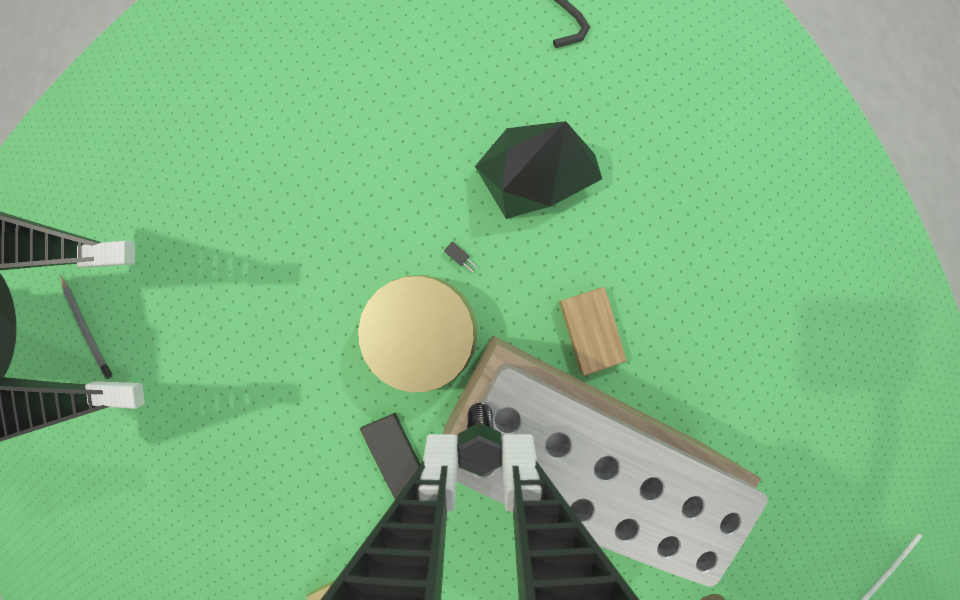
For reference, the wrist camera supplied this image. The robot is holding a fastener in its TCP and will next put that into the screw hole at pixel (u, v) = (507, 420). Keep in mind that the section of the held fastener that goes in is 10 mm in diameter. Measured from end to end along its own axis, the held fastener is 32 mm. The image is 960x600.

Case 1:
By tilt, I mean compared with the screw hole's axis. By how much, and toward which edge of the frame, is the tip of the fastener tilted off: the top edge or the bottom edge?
19° toward the top edge

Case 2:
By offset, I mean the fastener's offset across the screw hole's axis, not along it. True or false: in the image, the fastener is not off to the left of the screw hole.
False

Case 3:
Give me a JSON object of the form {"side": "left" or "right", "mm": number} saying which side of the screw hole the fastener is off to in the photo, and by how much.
{"side": "left", "mm": 11.3}

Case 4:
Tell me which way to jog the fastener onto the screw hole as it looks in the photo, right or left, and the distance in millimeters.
Right, 11.3 millimeters

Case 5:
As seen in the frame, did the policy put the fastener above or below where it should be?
Above

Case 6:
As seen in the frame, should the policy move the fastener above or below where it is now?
Below

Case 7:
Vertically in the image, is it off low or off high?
High
